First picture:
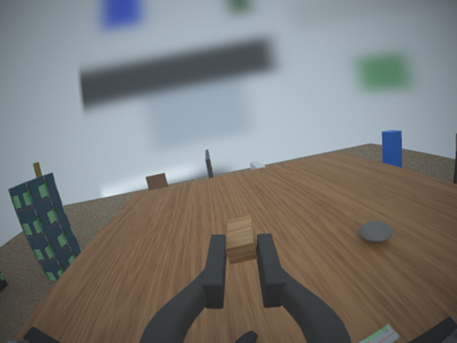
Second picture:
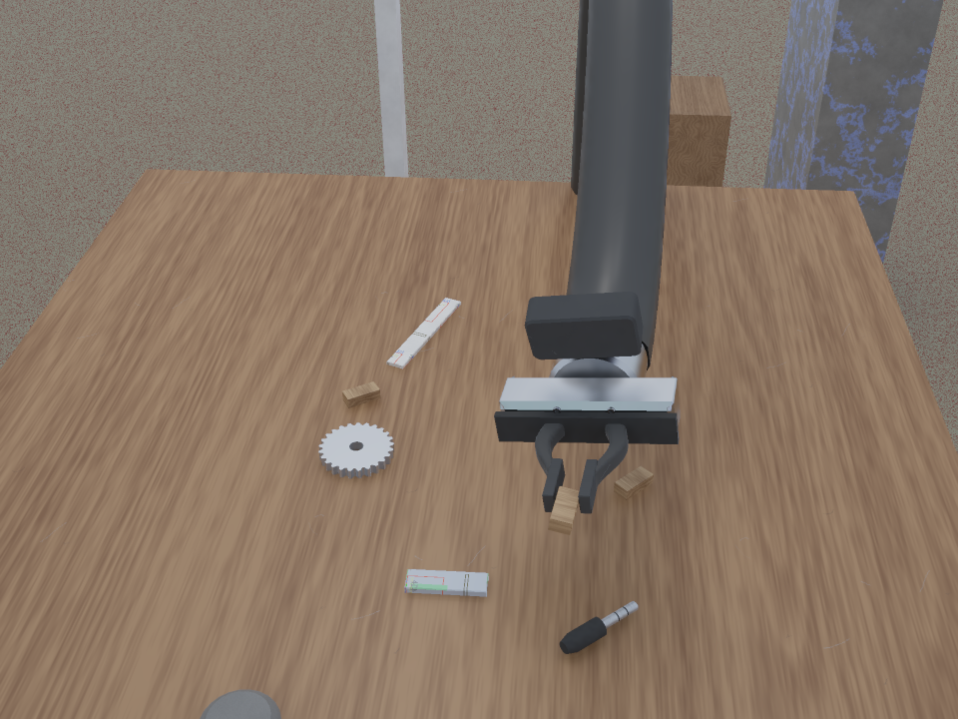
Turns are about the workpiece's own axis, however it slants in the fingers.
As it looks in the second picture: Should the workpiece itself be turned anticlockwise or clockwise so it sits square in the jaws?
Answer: anticlockwise
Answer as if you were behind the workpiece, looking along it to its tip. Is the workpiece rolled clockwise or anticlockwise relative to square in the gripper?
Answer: anticlockwise
